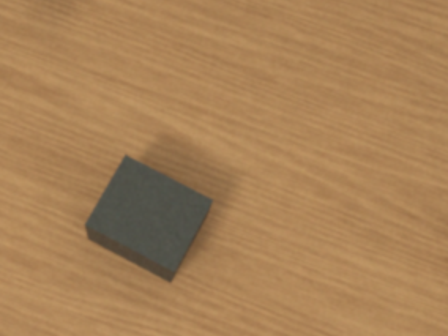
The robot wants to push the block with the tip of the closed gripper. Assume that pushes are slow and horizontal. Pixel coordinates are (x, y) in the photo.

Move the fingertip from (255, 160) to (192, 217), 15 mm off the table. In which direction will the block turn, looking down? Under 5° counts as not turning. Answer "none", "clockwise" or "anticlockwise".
clockwise
